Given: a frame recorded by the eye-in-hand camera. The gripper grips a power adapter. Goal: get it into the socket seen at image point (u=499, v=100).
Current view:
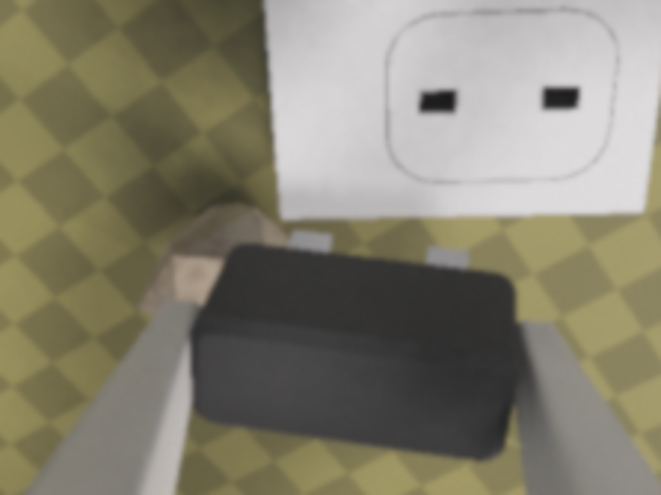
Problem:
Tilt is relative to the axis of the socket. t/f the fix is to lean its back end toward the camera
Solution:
false

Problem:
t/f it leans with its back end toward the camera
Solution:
true

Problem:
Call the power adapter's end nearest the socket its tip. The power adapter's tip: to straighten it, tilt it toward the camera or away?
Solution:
Toward, by 2°.

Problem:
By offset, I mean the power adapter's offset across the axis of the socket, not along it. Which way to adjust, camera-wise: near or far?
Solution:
Near.

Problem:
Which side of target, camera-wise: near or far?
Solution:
Far.

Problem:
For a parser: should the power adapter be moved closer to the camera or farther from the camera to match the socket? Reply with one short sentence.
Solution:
It should be moved closer to the camera.

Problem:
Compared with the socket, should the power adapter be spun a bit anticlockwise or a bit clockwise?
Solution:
anticlockwise

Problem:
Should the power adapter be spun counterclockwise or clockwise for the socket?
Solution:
Counterclockwise

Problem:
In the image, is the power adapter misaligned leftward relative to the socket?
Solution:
Yes

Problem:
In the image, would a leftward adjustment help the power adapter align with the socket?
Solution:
No

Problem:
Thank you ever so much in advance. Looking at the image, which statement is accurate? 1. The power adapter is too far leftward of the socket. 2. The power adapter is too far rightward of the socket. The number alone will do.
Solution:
1

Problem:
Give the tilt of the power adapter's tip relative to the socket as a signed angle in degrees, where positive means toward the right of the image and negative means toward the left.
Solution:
+6°

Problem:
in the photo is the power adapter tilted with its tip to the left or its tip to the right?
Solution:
right
